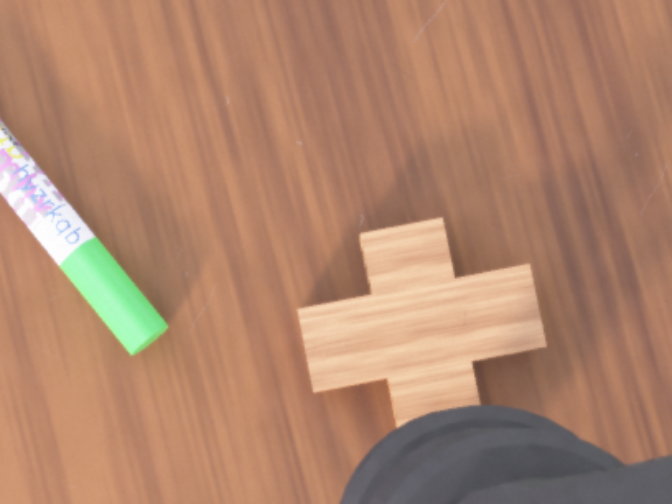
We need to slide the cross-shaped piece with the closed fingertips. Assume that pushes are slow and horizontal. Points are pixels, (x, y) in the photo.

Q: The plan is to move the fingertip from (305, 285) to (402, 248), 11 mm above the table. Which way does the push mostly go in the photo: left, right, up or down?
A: right

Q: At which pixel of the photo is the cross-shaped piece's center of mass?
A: (420, 329)

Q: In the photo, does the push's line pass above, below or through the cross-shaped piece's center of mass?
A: Above it

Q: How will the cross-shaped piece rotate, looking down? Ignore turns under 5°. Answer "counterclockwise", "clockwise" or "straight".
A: clockwise
